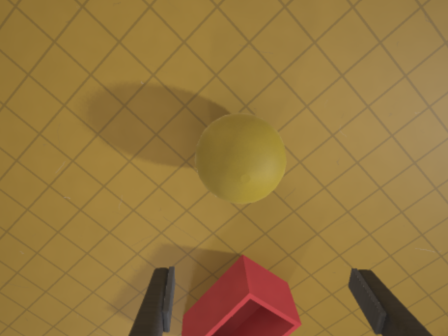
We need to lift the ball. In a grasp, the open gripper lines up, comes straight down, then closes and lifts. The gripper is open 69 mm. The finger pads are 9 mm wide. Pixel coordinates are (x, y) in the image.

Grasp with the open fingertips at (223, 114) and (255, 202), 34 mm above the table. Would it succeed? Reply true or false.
true
